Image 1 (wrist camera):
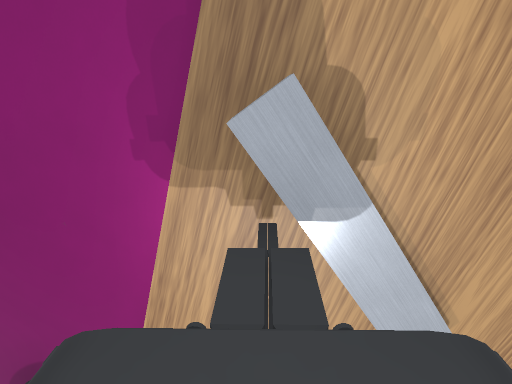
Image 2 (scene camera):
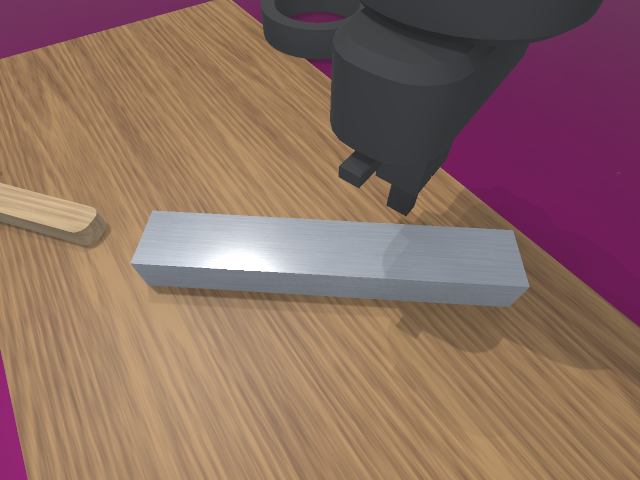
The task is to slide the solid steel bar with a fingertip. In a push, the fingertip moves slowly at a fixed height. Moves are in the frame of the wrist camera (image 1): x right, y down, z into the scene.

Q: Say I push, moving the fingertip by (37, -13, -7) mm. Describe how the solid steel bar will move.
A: It slides, and turns clockwise by about 15° (seen from above).

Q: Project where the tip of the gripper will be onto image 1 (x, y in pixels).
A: (346, 207)

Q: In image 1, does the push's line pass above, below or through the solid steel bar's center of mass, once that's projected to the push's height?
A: Above it

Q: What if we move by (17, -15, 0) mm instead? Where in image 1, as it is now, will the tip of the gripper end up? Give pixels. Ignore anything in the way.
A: (301, 204)
